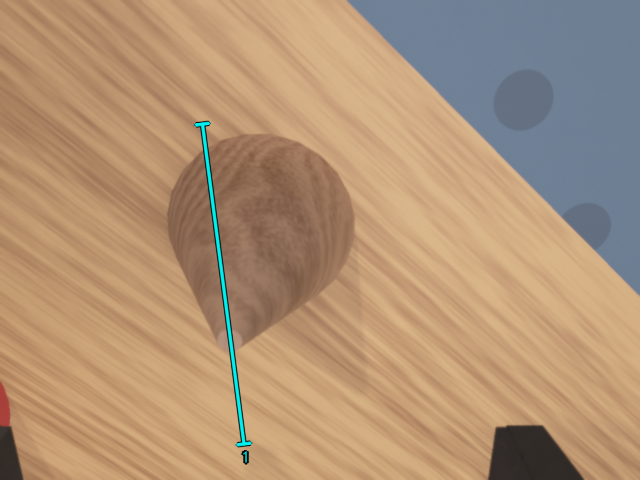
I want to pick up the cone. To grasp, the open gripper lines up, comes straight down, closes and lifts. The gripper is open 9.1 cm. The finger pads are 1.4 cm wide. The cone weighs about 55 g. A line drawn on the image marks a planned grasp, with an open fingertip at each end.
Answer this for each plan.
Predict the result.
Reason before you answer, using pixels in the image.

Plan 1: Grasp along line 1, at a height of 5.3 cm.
Open fingertips: [202, 124] and [243, 443]
Way in: clear.
The fingers overlap it by 2.3 cm from their tips.
Width at the pads: 2.3 cm
Once gripped, the pads press on it about 20° from head-on.
Weight: about 55 g
Center of mass: [255, 249], 0.4 cm horizontally from the middle of where it's gripped
The pads can hold that.
Answer: It's held firmly, and lifts cleanly.
